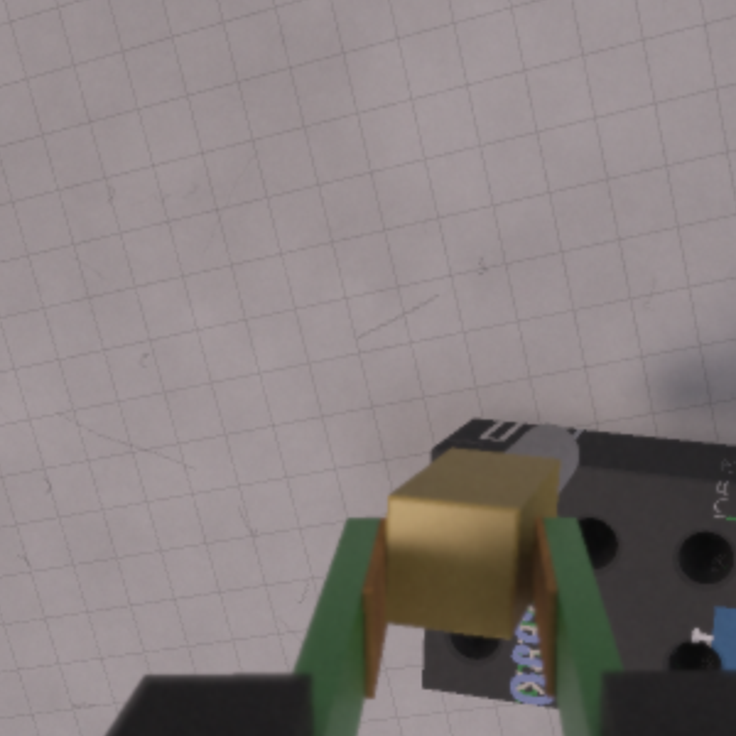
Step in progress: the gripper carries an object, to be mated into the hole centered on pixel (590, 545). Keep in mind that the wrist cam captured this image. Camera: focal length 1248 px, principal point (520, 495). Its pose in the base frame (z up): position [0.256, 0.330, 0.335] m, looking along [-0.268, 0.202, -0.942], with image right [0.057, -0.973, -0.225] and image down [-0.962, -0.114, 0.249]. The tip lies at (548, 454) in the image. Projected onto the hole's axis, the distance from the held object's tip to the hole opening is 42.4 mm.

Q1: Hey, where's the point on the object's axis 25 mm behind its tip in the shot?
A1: (528, 476)
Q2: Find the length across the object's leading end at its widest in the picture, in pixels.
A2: 62 px
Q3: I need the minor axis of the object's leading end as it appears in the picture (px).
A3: 60 px
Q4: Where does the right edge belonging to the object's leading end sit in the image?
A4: (579, 455)
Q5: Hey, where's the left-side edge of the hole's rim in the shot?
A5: (563, 543)
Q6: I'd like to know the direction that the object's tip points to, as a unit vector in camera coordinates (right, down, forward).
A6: [0.17, -0.20, 0.96]
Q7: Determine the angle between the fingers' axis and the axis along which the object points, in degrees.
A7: 12 degrees
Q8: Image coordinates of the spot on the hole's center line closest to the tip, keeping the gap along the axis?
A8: (556, 601)
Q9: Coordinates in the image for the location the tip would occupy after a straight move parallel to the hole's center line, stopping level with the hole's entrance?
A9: (584, 416)
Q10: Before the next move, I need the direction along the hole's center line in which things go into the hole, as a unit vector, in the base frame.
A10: [0.00, 0.00, -1.00]
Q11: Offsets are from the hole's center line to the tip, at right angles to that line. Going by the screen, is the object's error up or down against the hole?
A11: The error is up on the screen.
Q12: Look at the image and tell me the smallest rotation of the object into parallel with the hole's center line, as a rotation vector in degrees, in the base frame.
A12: [-3, -3, 0]
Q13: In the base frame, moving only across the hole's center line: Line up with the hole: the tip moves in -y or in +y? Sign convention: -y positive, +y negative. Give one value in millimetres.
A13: 4
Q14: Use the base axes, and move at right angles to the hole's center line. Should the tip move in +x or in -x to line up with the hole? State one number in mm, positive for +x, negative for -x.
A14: -32
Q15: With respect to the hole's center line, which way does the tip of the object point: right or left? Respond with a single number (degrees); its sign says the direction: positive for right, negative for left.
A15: -3
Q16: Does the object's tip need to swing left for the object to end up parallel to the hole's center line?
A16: no
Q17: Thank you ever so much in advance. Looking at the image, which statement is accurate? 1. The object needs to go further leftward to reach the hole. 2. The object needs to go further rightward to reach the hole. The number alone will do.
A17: 2
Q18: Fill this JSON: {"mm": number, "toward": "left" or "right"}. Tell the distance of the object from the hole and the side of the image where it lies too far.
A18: {"mm": 2, "toward": "left"}
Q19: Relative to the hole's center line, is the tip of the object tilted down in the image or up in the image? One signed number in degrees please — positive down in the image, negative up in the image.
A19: 3
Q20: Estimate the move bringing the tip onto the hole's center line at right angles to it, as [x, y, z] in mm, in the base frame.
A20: [-32.4, -3.8, 0.0]
